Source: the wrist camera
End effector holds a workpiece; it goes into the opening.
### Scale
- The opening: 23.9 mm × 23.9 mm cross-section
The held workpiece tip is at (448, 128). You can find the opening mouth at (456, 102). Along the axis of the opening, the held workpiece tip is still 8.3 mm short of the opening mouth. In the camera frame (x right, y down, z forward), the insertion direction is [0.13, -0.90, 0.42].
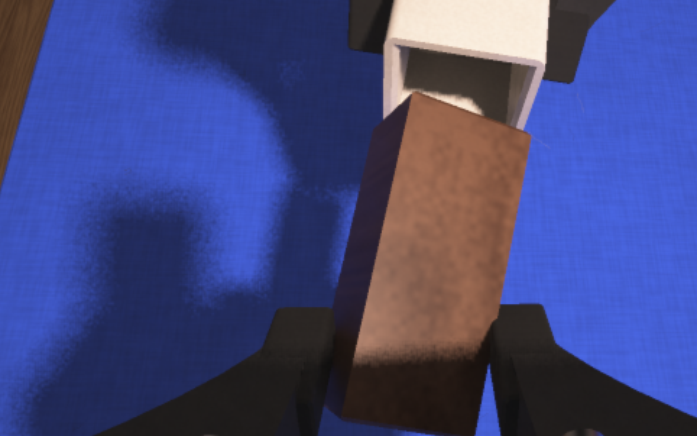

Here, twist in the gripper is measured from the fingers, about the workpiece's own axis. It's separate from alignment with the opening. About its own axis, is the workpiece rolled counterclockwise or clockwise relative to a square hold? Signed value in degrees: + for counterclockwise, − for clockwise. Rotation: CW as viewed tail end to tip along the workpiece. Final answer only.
-22

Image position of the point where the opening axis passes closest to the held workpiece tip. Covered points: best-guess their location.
(451, 136)

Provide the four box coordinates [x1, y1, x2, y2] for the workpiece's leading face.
[378, 91, 526, 158]

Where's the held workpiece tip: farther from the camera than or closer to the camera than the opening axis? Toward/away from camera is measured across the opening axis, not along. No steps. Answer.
closer

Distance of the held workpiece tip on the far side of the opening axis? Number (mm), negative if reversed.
-2

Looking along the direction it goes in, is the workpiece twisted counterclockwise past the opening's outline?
No.

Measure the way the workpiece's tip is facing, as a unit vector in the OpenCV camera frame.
[0.20, -0.97, 0.14]

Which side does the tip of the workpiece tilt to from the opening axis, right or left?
right

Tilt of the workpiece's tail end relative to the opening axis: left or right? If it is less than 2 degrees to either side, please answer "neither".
left

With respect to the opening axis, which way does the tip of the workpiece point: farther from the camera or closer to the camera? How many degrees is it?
closer, 16 degrees

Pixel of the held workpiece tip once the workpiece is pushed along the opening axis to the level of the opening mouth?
(453, 94)

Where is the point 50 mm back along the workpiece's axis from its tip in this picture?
(393, 392)

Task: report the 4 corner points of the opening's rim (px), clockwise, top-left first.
(398, 49), (529, 69), (504, 146), (395, 130)

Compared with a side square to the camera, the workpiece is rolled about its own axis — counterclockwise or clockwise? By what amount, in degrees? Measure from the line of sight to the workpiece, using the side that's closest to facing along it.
clockwise, 20 degrees
